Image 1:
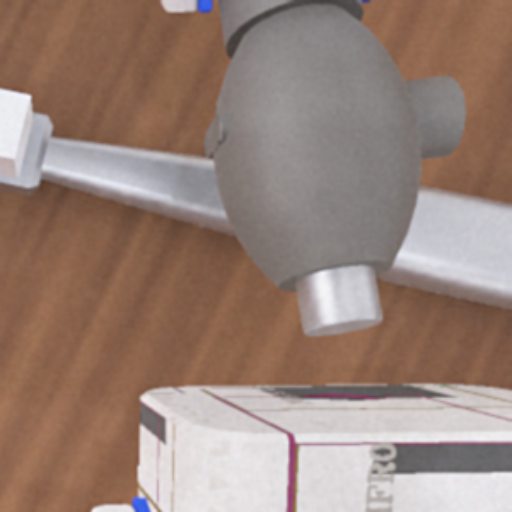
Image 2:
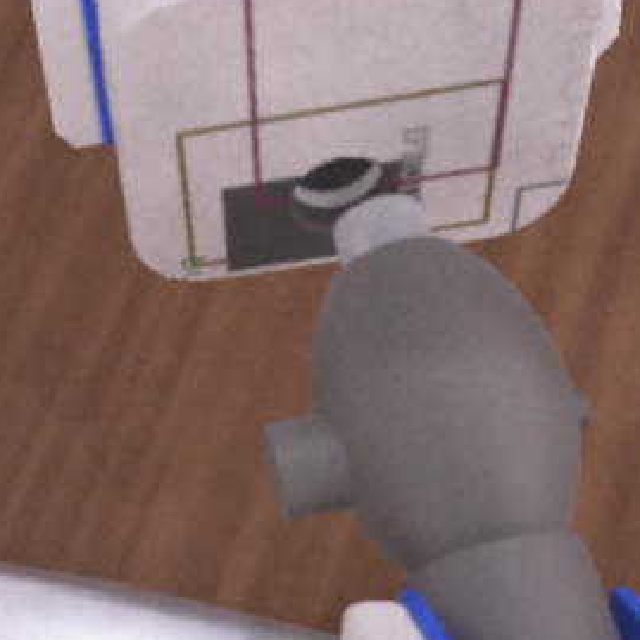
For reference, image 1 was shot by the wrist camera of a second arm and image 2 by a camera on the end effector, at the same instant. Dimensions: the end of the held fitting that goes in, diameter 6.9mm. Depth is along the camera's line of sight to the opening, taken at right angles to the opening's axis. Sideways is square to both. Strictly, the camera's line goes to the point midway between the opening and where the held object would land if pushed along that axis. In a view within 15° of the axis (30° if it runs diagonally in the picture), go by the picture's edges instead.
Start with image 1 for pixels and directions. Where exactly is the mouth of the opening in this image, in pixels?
[341, 394]
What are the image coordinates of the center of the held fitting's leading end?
[342, 327]
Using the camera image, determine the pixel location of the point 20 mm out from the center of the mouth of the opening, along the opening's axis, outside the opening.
[351, 184]
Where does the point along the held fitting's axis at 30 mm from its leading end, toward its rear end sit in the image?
[291, 26]
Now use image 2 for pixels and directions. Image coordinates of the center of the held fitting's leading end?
[375, 219]
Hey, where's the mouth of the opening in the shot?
[341, 196]
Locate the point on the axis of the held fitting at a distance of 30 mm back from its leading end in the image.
[493, 573]
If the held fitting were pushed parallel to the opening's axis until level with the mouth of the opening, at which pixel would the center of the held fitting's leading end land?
[360, 162]
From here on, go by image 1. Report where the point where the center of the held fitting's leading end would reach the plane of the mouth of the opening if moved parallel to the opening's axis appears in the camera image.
[339, 399]
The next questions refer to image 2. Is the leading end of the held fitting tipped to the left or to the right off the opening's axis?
Left
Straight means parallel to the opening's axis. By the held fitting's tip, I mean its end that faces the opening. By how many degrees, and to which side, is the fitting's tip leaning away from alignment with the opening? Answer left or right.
3 degrees, left
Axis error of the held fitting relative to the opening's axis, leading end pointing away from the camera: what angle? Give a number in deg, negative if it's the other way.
-16
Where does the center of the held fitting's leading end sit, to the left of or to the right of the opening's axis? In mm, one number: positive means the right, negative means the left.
2.2
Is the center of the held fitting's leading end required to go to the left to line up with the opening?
Yes
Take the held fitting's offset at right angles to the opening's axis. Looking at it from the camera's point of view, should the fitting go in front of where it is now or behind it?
behind
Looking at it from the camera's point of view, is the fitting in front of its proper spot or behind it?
front
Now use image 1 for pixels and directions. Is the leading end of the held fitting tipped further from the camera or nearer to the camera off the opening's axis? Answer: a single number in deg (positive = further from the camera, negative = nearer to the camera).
-12
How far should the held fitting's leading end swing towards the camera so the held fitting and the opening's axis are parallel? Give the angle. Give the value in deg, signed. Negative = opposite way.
-12
